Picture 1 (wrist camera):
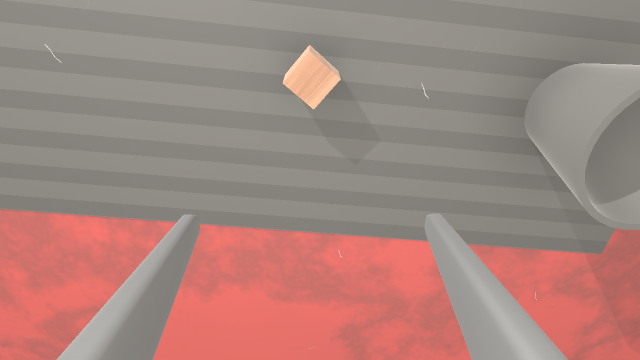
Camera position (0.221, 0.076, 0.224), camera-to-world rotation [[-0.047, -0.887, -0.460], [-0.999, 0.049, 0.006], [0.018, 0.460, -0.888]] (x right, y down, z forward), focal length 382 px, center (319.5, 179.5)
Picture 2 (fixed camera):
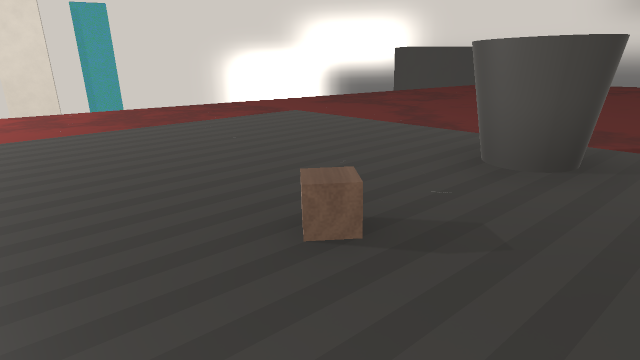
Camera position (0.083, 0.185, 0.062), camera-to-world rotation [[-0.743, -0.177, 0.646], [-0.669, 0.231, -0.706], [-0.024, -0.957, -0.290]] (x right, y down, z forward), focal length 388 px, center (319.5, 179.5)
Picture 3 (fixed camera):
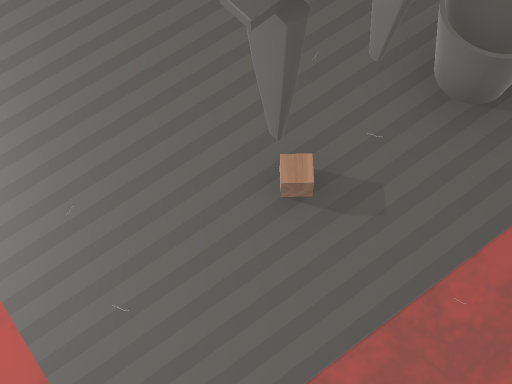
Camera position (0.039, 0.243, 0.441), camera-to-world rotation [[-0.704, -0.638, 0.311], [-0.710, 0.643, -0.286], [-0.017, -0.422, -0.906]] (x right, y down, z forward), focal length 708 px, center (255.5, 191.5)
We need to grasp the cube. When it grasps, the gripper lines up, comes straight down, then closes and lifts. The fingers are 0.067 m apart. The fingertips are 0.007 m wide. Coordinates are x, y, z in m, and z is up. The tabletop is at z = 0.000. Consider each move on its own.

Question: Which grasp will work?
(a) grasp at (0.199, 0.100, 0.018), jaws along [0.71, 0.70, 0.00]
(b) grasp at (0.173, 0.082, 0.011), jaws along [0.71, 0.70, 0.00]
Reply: (b)
